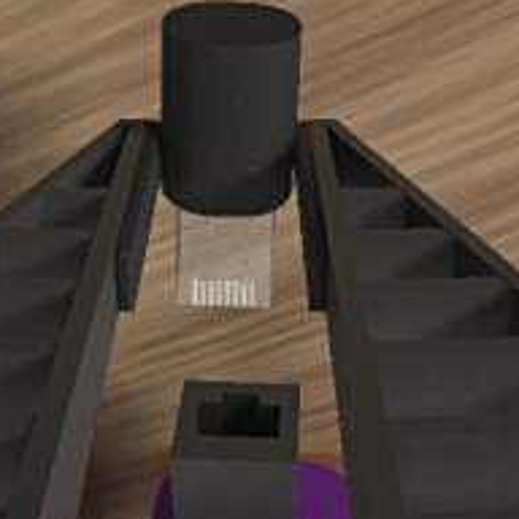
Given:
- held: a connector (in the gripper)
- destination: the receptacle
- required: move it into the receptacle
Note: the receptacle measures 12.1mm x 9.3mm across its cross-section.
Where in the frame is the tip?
[223, 291]

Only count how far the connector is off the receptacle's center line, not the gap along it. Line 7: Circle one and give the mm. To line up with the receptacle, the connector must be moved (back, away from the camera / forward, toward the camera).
Back, away from the camera, 3.1 mm

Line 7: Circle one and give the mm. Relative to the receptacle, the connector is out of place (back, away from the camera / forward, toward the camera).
Forward, toward the camera, 3.1 mm

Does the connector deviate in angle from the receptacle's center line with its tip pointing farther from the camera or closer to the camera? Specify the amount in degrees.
0°

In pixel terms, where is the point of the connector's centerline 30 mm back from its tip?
[230, 72]

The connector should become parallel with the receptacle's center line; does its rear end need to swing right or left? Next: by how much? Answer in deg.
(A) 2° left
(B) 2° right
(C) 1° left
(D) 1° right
A

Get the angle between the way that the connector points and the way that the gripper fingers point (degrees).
85°

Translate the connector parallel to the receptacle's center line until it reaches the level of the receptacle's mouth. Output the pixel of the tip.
[227, 434]

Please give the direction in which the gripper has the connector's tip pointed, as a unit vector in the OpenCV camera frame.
[-0.04, 0.92, 0.38]

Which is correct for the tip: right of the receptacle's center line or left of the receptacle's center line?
left

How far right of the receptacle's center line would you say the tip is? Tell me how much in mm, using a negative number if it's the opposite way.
-1.5

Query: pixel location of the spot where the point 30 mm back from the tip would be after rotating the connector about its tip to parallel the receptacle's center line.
[218, 72]

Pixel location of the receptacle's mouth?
[237, 419]
